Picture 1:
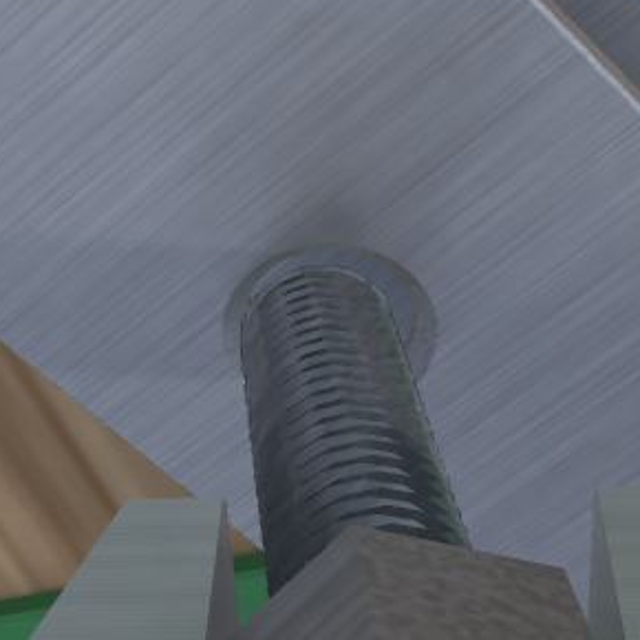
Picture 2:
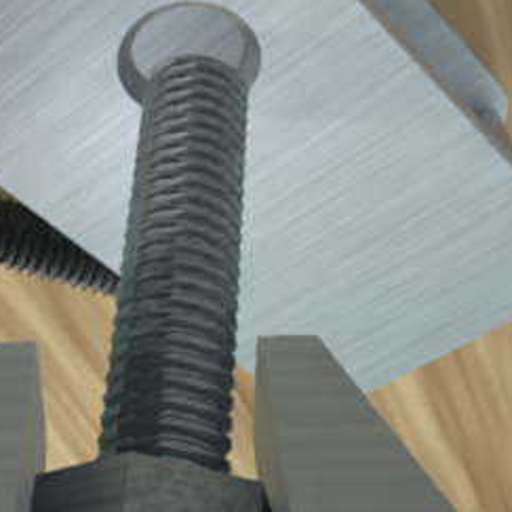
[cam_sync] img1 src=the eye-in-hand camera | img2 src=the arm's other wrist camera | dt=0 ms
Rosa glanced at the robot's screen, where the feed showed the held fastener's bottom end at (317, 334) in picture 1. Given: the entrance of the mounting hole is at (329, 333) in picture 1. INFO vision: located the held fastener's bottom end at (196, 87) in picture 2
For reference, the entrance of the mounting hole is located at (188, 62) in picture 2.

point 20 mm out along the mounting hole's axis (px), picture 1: (323, 514)
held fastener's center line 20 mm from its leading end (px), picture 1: (345, 460)
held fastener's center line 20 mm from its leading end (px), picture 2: (183, 236)
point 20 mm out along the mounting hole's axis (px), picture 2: (200, 178)
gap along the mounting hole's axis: 2.4 mm
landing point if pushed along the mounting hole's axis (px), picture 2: (195, 74)
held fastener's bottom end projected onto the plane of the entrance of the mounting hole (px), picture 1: (318, 315)
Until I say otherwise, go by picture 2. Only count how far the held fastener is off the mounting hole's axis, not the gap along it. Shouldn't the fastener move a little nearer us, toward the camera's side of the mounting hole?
Yes
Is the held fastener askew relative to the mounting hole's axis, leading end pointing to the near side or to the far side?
near side
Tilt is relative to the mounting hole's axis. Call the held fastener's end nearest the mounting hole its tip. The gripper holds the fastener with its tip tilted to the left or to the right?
The tip is tilted to the right.
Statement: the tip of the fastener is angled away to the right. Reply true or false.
true
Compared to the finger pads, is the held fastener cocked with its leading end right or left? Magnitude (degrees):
7 deg right
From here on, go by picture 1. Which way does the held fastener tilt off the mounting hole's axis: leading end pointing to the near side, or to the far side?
far side
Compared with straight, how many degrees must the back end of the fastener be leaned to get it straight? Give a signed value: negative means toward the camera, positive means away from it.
+13°
